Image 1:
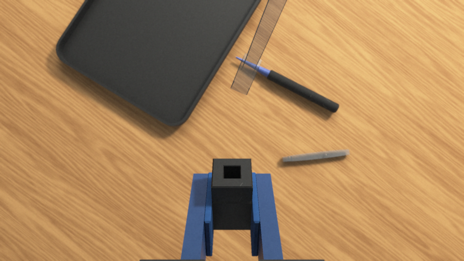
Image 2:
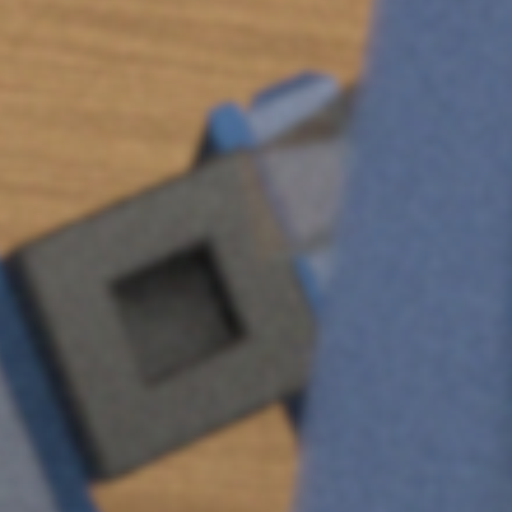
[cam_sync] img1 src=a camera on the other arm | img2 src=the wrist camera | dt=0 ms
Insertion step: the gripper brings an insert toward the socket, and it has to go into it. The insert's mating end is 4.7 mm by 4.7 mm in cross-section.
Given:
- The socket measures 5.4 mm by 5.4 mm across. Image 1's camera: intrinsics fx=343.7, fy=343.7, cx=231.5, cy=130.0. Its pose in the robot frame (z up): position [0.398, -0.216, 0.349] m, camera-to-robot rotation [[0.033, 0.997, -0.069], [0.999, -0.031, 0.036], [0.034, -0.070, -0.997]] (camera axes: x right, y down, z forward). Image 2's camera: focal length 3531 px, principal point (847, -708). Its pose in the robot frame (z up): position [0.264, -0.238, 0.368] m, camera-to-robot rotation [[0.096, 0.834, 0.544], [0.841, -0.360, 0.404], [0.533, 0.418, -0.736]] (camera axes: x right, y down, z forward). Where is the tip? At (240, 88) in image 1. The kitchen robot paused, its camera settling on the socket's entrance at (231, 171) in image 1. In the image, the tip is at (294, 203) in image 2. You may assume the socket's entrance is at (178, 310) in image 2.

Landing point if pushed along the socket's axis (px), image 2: (201, 248)
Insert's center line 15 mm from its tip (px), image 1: (261, 38)
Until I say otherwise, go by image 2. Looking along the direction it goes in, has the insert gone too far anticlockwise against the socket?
No
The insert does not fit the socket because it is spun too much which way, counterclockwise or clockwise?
clockwise
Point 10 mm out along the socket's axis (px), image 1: (231, 149)
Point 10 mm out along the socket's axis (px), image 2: (205, 300)
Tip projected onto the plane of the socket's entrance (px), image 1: (238, 166)
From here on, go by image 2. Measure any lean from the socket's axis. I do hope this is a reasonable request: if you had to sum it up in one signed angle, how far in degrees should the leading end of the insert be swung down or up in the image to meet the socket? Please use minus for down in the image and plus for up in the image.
+11°
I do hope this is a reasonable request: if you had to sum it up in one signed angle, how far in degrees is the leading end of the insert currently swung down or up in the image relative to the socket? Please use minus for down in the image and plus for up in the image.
-11°
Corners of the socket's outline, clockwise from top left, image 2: (110, 284), (207, 239), (246, 337), (149, 382)
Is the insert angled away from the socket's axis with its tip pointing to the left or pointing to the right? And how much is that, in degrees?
16 degrees left
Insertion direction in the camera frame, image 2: [-0.30, 0.31, 0.90]
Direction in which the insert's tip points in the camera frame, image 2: [-0.55, 0.44, 0.71]
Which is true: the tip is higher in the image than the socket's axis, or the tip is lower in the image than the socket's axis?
Higher
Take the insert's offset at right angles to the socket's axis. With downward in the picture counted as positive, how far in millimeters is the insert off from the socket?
-3.1 mm
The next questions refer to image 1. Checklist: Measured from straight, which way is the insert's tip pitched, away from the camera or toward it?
The tip is pitched 3° toward the camera.
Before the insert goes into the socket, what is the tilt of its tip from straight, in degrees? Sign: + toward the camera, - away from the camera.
+3°
